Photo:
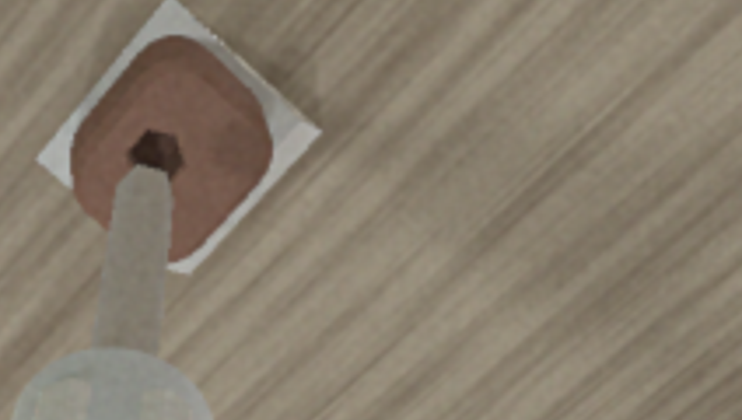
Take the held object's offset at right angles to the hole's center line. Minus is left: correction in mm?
2.1 mm
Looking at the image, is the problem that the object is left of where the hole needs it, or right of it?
It's left of it.
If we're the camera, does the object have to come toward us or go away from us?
away from us
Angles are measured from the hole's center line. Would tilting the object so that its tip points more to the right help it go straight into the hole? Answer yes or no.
no
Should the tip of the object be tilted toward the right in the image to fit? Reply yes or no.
no
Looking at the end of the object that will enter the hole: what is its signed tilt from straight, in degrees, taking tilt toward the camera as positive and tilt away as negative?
4°
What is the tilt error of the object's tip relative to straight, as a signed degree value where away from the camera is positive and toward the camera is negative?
-4°
